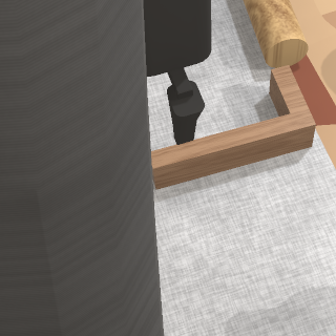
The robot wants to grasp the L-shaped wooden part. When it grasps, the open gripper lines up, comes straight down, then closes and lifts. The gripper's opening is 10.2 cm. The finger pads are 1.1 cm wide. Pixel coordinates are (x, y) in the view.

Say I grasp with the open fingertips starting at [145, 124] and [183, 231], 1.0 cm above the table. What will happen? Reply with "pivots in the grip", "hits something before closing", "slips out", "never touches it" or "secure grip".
secure grip
